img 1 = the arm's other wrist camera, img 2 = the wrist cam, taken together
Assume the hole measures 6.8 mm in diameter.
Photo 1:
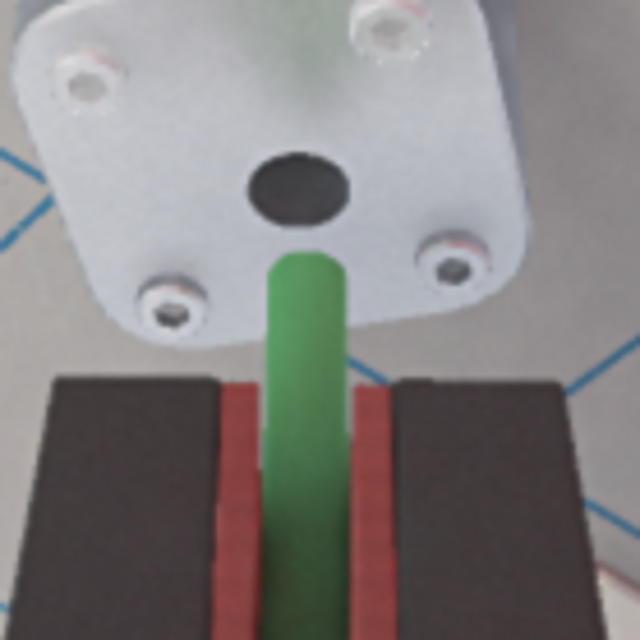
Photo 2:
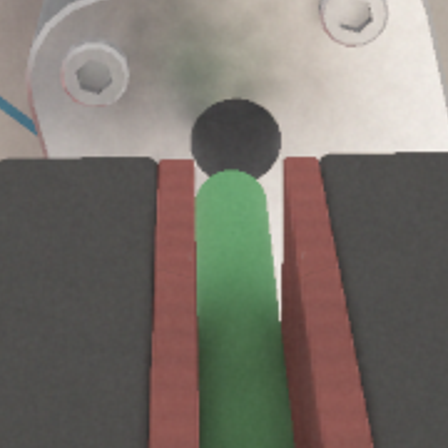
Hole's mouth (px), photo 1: (298,191)
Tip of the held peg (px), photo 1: (307,279)
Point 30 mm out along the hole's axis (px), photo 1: (294,549)
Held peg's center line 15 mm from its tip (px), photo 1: (305,459)
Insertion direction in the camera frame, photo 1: [0.06, -0.69, 0.72]
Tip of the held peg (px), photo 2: (231,203)
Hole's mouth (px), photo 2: (235,141)
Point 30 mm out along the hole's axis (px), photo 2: (250,329)
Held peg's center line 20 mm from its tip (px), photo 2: (239,341)
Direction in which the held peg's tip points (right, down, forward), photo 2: [-0.01, -0.32, 0.95]
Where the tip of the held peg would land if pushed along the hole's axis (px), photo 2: (227,154)
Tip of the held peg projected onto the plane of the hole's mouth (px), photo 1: (307,179)
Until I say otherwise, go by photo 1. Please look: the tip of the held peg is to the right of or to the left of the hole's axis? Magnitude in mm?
Right, 0.6 mm
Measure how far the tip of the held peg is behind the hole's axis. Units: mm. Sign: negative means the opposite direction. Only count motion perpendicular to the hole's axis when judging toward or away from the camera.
-1.0
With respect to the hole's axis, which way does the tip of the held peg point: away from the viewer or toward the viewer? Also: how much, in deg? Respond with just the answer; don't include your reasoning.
Away, 1 deg
